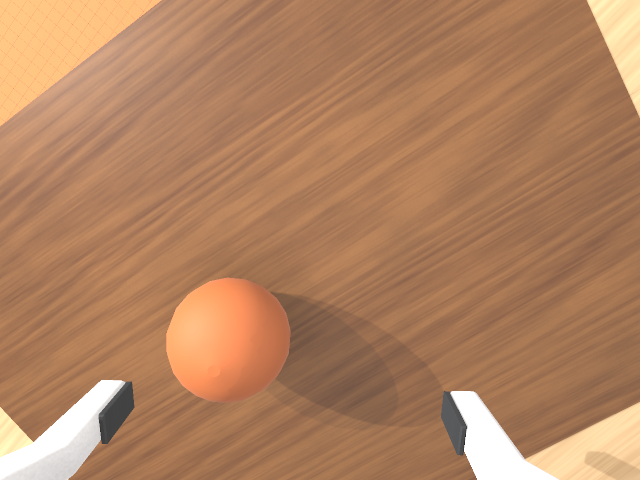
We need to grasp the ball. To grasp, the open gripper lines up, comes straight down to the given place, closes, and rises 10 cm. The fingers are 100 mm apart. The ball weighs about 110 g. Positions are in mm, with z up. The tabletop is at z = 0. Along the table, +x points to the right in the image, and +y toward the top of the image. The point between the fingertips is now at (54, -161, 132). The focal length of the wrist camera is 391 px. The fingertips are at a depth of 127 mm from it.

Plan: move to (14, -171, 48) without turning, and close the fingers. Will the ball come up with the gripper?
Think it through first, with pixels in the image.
Open fingertips: (136, 315) and (321, 321)
Their height above the table: 48 mm
Way in: clear.
The fingers overlap it by 19 mm from their tips.
They meet a corner or a slope.
That's too steep for friction to hold.
Answer: No.
